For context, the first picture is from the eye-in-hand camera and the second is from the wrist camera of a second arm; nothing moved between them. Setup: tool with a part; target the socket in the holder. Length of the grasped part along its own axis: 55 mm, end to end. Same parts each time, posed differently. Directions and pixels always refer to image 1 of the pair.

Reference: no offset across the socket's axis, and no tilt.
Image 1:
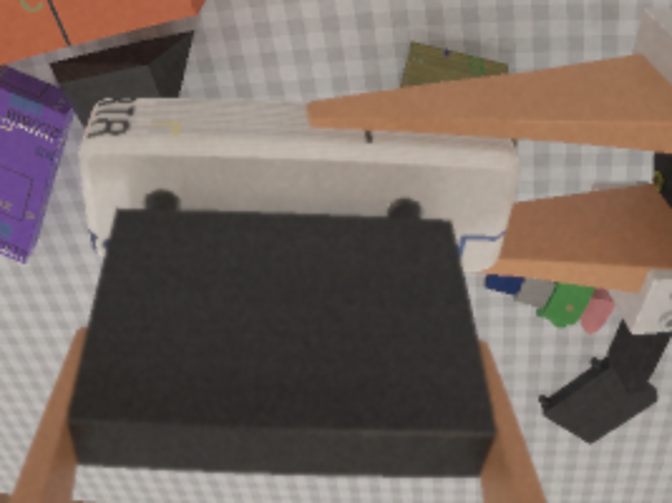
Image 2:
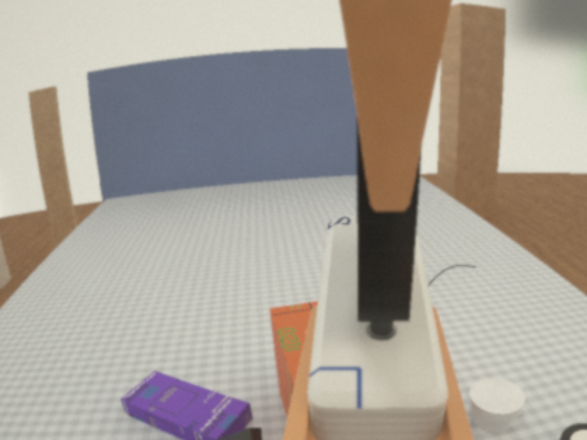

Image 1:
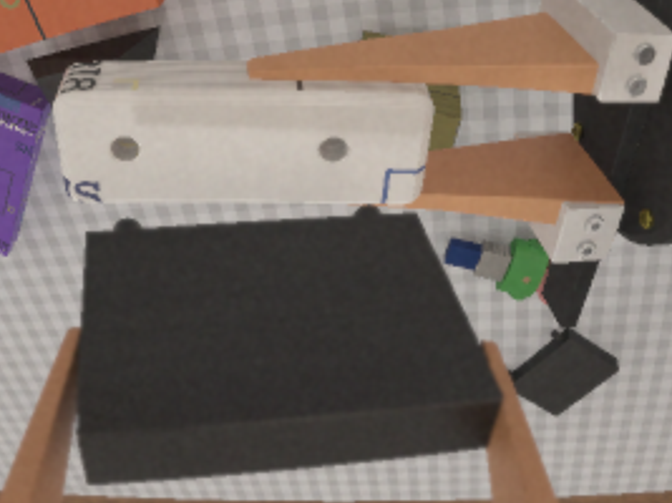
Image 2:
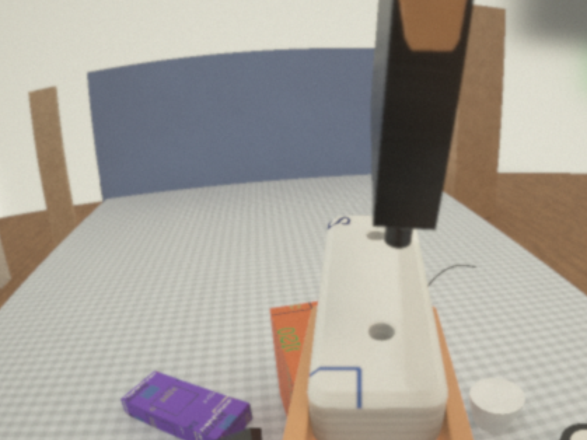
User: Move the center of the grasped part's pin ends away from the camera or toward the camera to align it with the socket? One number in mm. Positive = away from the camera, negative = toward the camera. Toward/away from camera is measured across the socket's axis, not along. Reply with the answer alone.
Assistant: 2.5

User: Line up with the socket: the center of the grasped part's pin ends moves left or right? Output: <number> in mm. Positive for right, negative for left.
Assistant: -4.1

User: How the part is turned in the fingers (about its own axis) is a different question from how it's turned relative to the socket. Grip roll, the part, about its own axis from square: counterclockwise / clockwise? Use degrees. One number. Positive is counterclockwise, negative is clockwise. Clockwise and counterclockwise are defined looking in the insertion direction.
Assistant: 0.3

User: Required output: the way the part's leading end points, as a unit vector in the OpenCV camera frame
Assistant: [-0.13, -0.64, 0.76]

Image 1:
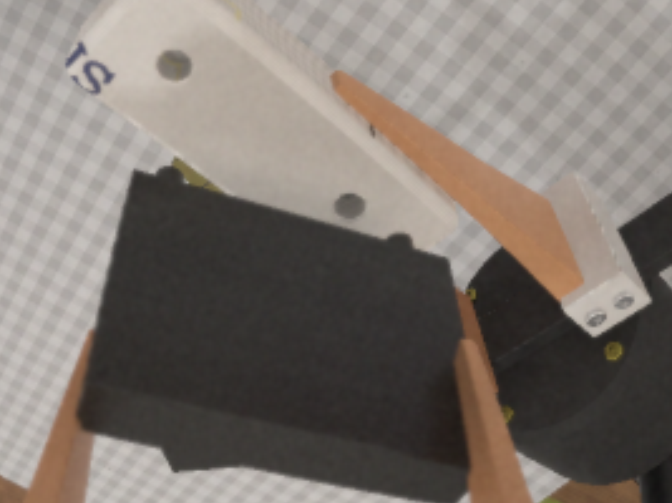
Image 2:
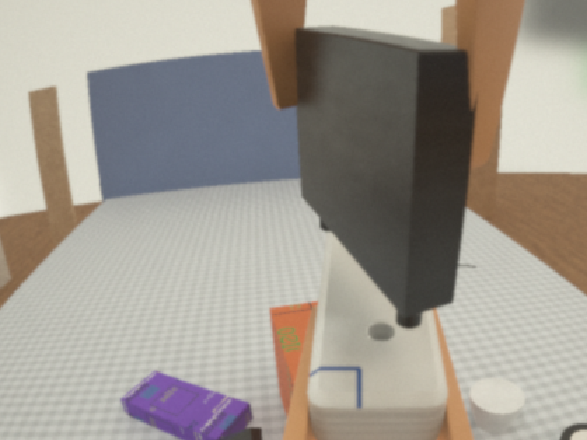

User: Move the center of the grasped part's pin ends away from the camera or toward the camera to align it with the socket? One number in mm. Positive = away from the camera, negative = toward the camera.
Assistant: -9.5

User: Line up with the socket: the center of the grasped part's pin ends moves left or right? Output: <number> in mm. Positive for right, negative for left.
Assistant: -3.9

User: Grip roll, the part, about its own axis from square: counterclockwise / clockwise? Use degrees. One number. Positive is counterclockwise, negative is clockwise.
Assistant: -17.2

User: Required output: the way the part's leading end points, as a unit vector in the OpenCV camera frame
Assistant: [0.03, -0.70, 0.72]

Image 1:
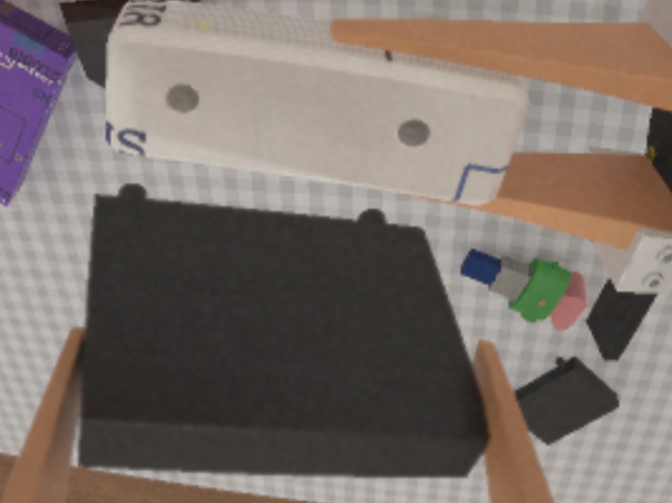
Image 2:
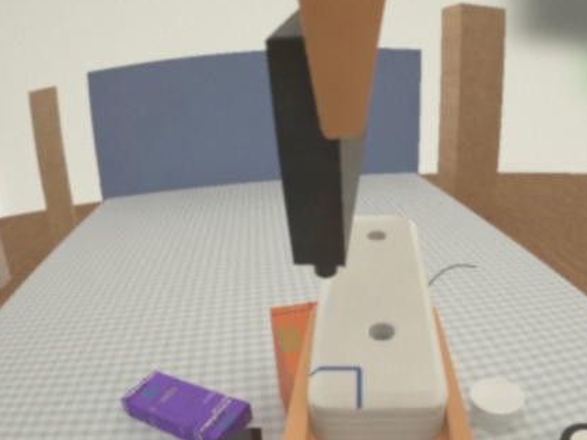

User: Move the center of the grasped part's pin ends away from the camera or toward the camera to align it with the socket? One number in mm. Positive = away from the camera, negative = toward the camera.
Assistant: -10.3

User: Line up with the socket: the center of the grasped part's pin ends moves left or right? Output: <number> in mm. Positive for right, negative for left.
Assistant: 6.9

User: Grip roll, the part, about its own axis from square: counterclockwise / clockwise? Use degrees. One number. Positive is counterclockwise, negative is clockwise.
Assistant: -10.8

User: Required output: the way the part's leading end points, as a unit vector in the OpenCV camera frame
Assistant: [-0.10, -0.71, 0.69]

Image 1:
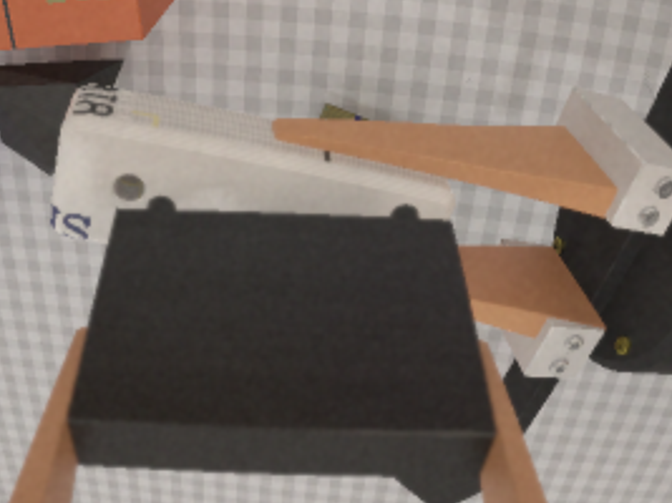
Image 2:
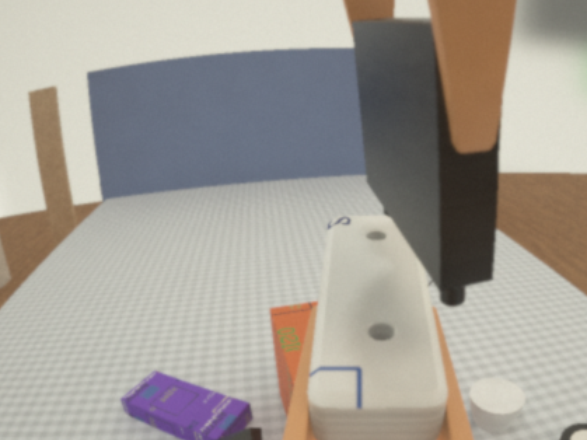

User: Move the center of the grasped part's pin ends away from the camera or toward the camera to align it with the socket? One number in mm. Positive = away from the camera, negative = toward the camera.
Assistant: 7.2

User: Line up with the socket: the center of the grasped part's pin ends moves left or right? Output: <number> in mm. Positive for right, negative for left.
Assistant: -8.4

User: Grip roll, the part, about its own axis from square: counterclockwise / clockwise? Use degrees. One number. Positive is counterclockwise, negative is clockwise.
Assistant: 0.0

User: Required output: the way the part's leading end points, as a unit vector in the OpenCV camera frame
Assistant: [0.03, -0.70, 0.72]
